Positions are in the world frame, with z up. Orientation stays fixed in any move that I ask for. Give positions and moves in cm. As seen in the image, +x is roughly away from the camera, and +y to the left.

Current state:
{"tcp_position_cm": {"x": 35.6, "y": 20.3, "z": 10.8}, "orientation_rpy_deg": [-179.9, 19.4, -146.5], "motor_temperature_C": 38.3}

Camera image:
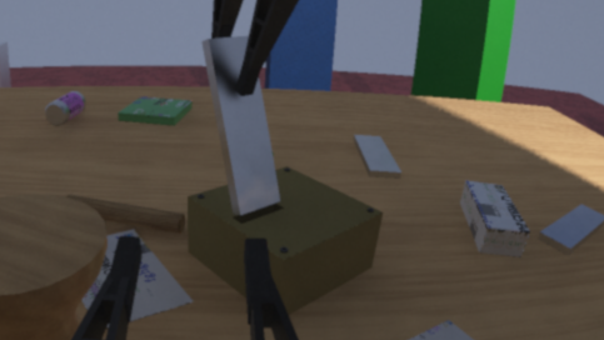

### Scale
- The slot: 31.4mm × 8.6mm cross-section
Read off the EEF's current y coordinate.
20.3 cm
